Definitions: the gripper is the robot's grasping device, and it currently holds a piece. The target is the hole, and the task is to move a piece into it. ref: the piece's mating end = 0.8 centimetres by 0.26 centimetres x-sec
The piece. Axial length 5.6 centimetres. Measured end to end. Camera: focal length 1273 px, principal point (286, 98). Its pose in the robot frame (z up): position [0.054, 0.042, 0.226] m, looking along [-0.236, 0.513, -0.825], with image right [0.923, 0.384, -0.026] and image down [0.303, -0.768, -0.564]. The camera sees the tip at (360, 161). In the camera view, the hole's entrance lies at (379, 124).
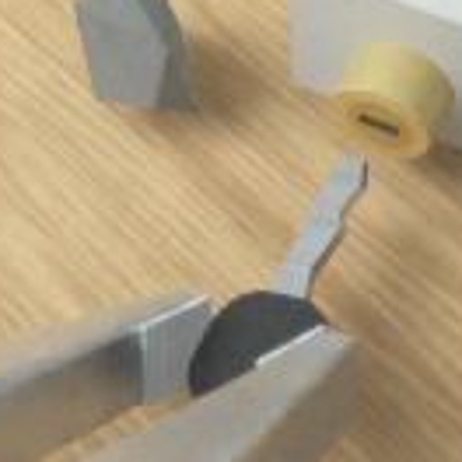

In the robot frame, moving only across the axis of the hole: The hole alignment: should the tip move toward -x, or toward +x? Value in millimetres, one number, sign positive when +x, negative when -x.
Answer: 0.5
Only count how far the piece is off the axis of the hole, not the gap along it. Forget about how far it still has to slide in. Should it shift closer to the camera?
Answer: Yes
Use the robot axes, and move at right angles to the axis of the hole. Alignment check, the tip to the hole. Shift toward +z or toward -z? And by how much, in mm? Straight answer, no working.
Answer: 3.1 mm +z
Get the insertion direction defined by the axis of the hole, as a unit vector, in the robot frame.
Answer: [0.07, 1.00, 0.00]
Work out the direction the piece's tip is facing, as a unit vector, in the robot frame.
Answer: [0.05, 1.00, -0.01]
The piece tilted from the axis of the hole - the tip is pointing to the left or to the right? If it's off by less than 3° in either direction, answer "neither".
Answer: neither
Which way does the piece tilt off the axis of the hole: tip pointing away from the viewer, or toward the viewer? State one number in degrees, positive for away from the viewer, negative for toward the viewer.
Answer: 1
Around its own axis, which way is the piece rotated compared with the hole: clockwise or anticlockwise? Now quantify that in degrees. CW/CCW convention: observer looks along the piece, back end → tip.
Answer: Unclear from this view: probably between 17° anticlockwise and 56° anticlockwise. I'd look again from closer, or from another side.
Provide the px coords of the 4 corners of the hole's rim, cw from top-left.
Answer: (359, 112), (399, 128), (398, 137), (359, 121)
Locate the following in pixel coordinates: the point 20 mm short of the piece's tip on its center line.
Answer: (317, 244)
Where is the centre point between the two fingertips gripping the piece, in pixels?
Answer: (266, 348)
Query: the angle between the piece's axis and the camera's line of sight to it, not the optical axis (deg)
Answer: 61
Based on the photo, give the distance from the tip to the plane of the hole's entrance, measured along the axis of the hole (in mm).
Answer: 7.2
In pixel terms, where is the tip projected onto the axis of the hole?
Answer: (363, 153)
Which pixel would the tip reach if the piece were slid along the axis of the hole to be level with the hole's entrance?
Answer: (376, 132)
